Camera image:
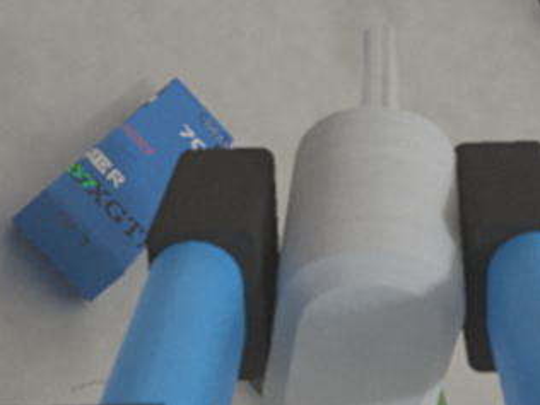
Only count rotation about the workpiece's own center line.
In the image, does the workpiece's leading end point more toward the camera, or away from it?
Away
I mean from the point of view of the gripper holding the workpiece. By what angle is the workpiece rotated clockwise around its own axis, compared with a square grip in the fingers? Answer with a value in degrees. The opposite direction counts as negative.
10
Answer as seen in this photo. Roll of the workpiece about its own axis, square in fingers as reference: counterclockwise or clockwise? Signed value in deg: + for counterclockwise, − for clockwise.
-10
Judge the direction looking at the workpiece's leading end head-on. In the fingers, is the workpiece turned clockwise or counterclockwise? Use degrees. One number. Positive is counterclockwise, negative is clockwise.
10
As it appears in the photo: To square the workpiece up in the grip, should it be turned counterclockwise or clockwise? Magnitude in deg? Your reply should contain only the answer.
Counterclockwise, 10 deg
